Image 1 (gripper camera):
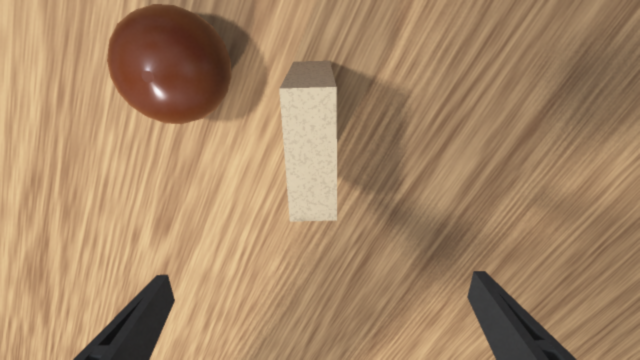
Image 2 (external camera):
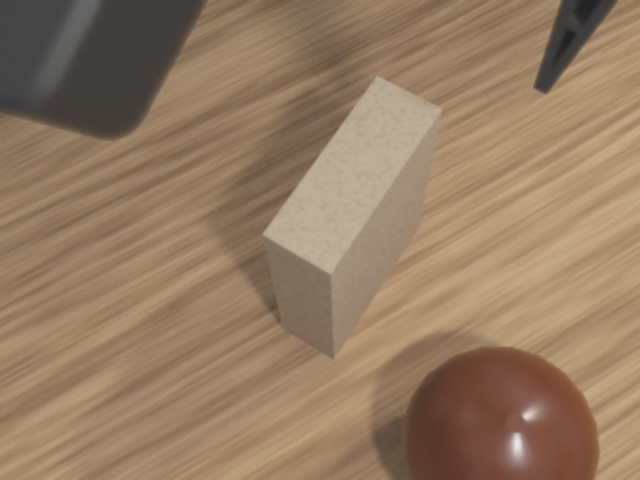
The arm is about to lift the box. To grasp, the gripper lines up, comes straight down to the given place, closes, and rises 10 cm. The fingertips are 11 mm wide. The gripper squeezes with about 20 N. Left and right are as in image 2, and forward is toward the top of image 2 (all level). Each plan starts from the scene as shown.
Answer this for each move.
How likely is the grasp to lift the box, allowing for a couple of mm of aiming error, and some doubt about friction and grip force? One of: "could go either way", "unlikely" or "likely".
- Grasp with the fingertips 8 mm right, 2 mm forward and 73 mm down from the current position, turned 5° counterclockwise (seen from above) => could go either way
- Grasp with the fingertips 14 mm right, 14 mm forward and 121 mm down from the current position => likely
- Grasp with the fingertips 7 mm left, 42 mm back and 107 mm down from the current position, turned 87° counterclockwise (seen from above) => unlikely
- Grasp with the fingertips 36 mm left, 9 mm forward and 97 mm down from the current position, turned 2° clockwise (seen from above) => unlikely
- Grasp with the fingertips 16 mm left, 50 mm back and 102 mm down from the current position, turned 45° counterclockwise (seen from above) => unlikely
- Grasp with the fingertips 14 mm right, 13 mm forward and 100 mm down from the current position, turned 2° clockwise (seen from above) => likely
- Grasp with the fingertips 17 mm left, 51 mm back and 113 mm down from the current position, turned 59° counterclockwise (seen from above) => unlikely
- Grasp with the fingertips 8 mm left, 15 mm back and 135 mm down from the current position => likely
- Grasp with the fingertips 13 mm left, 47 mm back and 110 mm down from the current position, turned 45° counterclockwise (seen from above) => unlikely
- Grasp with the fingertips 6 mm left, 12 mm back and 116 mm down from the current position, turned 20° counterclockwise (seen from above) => likely
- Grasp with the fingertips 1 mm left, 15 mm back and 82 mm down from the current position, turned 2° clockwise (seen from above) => likely
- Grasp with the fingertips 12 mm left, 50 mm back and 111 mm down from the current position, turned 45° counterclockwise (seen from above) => unlikely
